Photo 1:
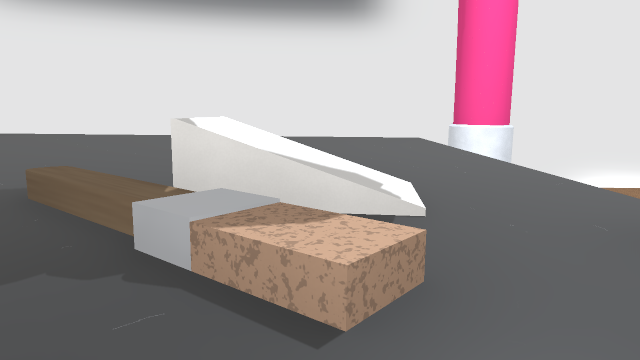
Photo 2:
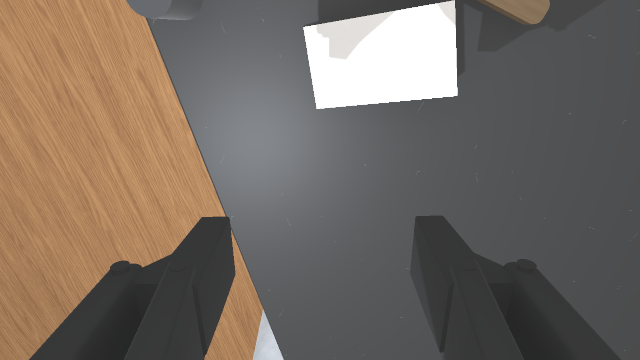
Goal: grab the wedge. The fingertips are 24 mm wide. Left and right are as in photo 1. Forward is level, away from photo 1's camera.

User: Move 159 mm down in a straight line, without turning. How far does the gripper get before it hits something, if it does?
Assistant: All the way
